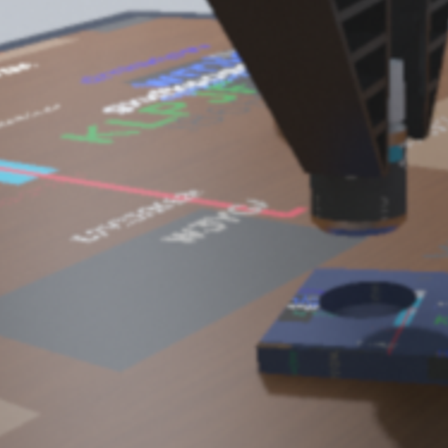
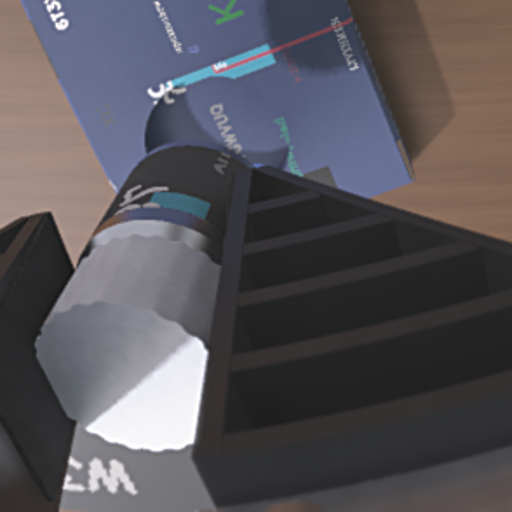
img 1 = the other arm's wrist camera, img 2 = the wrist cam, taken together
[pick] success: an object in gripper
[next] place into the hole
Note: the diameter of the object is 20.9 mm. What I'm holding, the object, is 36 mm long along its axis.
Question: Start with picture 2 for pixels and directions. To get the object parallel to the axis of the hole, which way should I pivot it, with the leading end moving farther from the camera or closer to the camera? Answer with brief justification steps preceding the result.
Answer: If it were straight, the object would be seen about 29° from end-on
It's seen about 33° from end-on
Its tail end leans 33 - 29 = 4° farther from the camera, so its leading end points closer to the camera
=> farther

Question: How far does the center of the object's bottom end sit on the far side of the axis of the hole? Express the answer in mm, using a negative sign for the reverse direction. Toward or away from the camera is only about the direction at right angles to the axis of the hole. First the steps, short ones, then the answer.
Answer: Picture 2: leading end at (203, 204), hole at (216, 144)
Picture 1: leading end at (359, 227), hole at (367, 299)
Let g be the gap along the axis, d the offset away from picture 2's camera, and s the offset to the right in picture 2
s ≈ 0.1 mm
In picture 2 it looks 8.2 mm out along the axis: 0.42 g + 0.91 d = 8.2
In picture 1 it looks 15.5 mm out along the axis: 0.93 g + 0.29 d - 0.24 s = 15.5
Solving: g = 16.2 mm, d = 1.5 mm
=> 1.5
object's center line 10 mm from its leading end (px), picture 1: (358, 182)
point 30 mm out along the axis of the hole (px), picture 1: (360, 167)
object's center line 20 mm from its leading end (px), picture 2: (167, 291)
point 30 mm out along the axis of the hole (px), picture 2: (192, 248)
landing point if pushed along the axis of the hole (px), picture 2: (215, 152)
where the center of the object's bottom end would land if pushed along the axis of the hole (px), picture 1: (362, 297)
